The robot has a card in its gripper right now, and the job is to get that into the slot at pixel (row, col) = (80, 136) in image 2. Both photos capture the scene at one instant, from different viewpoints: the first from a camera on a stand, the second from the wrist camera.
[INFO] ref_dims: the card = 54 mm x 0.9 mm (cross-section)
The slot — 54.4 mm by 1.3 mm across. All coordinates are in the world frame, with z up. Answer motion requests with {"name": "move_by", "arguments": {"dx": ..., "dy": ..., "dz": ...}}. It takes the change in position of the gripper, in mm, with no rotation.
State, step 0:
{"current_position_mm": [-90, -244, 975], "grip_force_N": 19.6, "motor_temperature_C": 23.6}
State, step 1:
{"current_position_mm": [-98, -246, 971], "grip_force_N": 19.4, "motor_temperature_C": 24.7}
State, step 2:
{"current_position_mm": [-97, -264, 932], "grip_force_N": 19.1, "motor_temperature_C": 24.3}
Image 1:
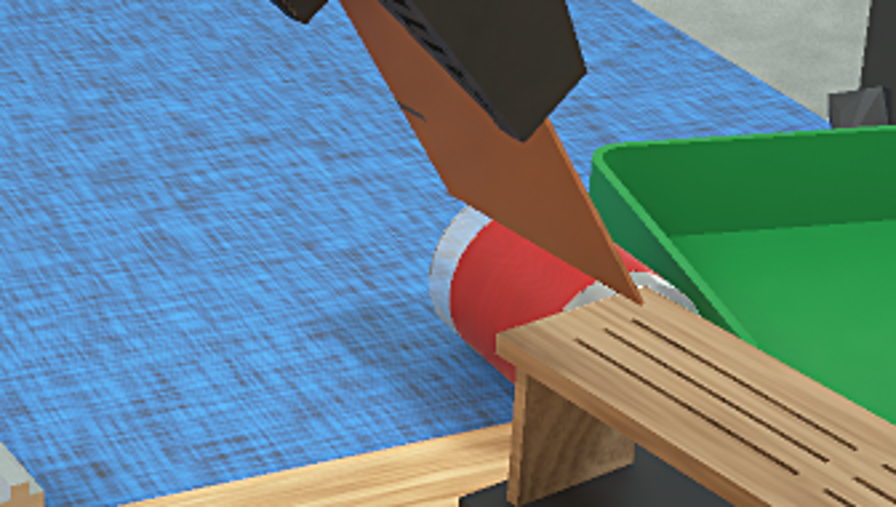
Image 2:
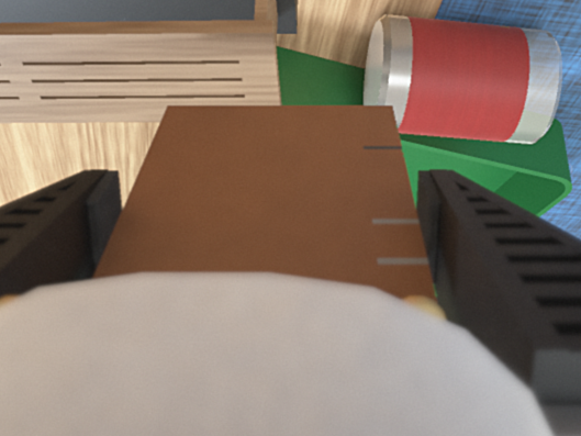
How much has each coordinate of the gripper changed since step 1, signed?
[1, -18, -39]

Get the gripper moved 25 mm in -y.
{"name": "move_by", "arguments": {"dx": 0, "dy": -25, "dz": 0}}

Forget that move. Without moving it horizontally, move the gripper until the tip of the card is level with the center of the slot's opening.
{"name": "move_by", "arguments": {"dx": 0, "dy": 0, "dz": -14}}

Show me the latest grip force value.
19.1 N
